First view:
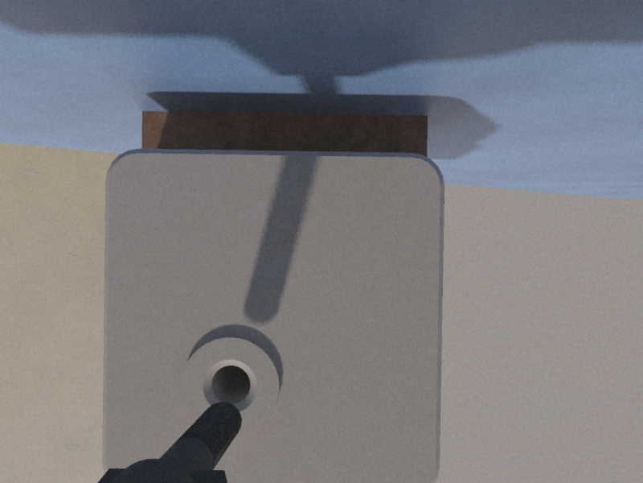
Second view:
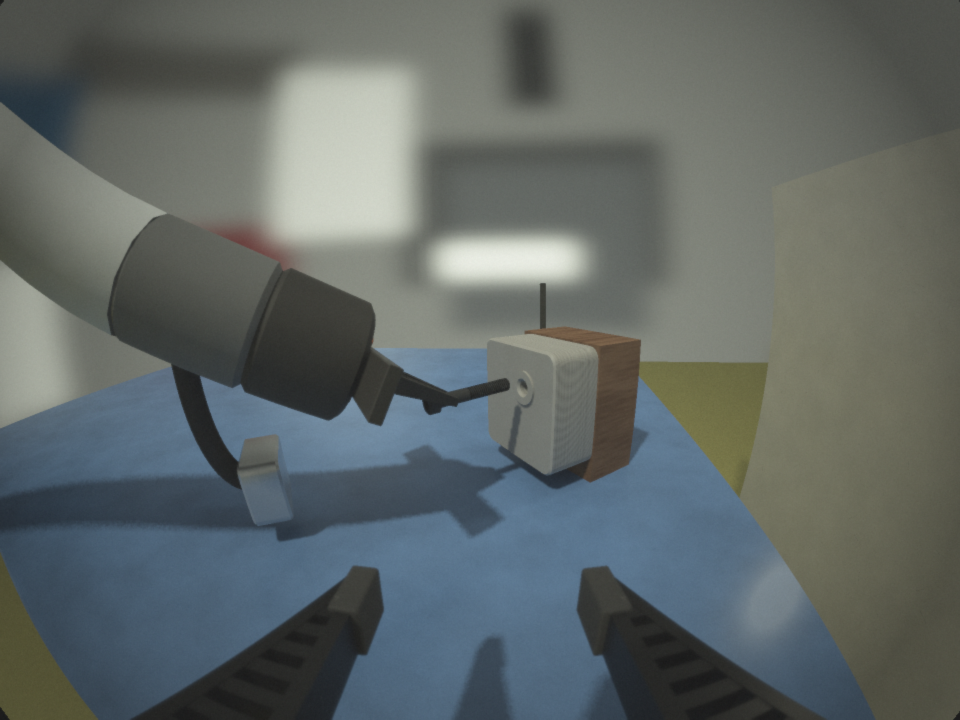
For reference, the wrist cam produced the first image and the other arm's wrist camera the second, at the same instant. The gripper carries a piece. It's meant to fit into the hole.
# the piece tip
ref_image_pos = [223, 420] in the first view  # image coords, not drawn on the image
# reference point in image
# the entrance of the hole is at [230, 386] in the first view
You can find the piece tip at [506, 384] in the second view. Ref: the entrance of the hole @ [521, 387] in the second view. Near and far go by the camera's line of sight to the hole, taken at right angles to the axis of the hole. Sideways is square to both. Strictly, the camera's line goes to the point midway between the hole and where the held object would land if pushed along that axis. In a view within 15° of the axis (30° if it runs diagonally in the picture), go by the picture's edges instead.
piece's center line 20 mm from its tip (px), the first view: [200, 448]
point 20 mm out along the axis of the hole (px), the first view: [215, 411]
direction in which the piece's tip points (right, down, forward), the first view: [0.05, 0.03, 1.00]
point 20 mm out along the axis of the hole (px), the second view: [494, 393]
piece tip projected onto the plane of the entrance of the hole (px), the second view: [521, 381]
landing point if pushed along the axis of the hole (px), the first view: [230, 405]

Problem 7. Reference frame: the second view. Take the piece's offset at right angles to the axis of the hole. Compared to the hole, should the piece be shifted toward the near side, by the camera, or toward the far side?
Toward the far side, 1 mm.

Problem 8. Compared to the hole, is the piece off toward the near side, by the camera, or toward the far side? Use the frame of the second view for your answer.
Toward the near side, 1 mm.

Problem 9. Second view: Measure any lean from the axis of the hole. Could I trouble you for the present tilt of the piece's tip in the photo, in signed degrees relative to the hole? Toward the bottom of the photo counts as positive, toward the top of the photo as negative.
-3.1°

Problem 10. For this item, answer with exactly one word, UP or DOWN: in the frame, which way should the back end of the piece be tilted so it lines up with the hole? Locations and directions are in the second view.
UP

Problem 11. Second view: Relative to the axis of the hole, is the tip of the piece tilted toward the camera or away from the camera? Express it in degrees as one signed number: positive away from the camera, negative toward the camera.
1.8

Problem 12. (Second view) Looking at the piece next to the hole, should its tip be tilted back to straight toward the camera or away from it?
Its tip should be tilted back toward the camera.

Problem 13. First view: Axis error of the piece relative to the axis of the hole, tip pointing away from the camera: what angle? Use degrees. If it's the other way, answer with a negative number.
0.8

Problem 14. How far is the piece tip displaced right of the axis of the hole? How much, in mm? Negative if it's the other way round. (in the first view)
2
